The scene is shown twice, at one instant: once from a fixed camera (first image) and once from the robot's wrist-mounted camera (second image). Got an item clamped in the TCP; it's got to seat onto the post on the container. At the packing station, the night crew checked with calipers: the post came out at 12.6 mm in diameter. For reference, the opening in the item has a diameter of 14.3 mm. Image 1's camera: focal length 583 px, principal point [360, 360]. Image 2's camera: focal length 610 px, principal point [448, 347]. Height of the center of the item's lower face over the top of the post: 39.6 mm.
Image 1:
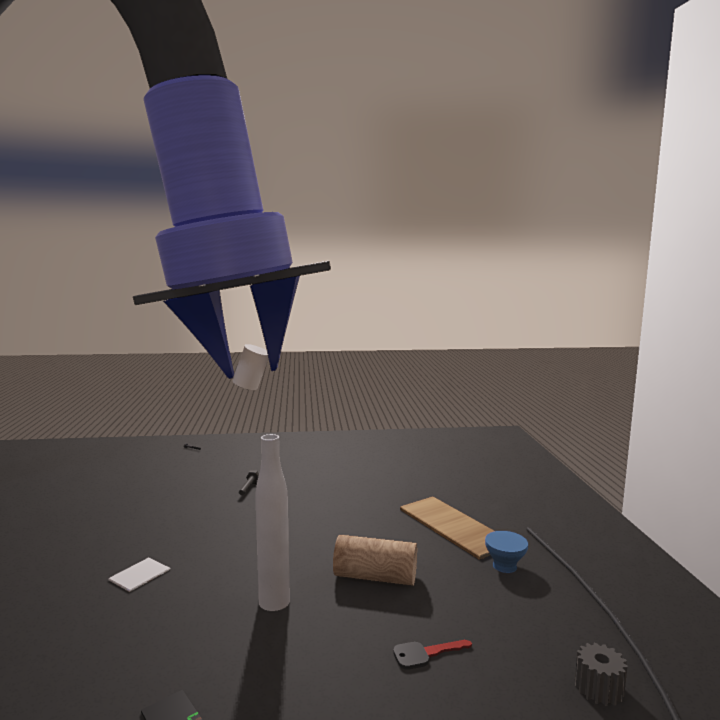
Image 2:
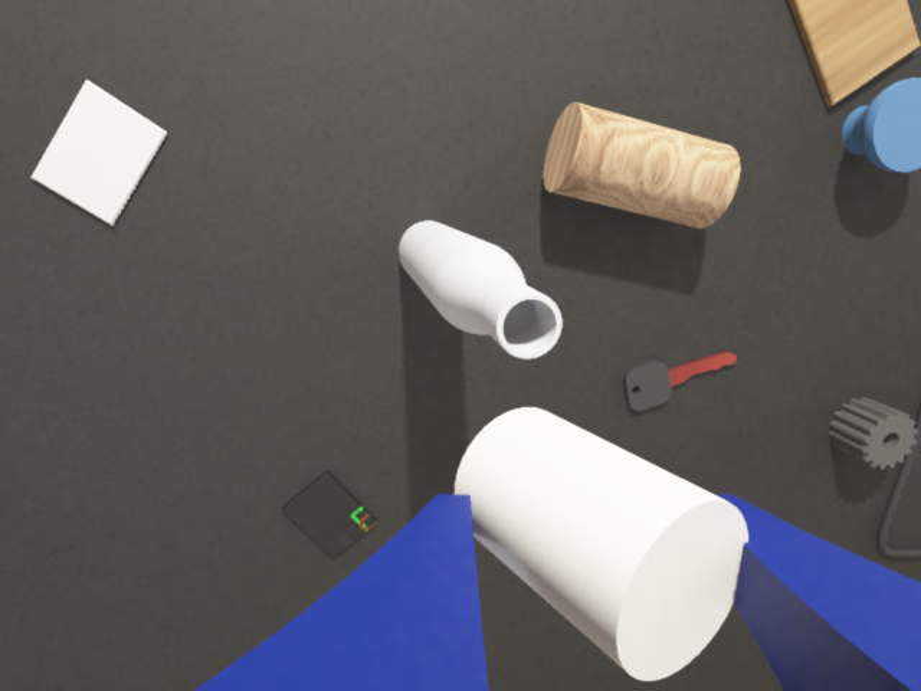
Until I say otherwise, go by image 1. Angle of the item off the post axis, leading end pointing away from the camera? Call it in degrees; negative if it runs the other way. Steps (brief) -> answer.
If it were straight, the item would be seen about 76° from end-on
It's seen about 72° from end-on
Its tail end leans 76 - 72 = 4° closer to the camera, so its leading end points farther from the camera
Final answer: 4
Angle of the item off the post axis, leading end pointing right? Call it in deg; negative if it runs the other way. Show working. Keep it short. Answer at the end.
Leading end at [244, 384]
20 mm back along its center line: [254, 357]
If it were straight, that would be at [243, 354]
The difference has a component of 11.0 px right
At about 1.55 px/mm, that's 11.0 / 1.55 = 7.1 mm
Its tail end leans asin(7.1 / 20) = 21° that way, so its leading end points left
Final answer: -21
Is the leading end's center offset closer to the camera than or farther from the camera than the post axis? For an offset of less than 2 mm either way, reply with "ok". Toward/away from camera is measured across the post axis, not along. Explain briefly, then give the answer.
Image 1: leading end at [244, 384], post at [269, 437]
Image 2: leading end at [513, 474], post at [529, 326]
Let g be the gap along the axis, d the offset away from image 1's camera, and s the offset to the right in image 1
s ≈ -15.6 mm
In image 1 it looks 35.2 mm out along the axis: 0.94 g + 0.33 d + 0.01 s = 35.2
In image 2 it looks 9.3 mm out along the axis: 0.38 g - 0.67 d + 0.64 s = 9.3
Solving: g = 39.8 mm, d = -6.2 mm
Final answer: Closer
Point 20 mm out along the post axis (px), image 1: [269, 409]
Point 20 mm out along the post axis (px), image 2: [569, 356]
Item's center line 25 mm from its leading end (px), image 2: [684, 589]
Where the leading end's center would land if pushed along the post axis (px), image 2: [453, 376]
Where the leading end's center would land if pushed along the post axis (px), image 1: [246, 441]
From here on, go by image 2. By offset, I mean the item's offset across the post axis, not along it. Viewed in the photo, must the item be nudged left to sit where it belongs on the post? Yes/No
No
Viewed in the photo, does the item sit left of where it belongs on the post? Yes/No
Yes
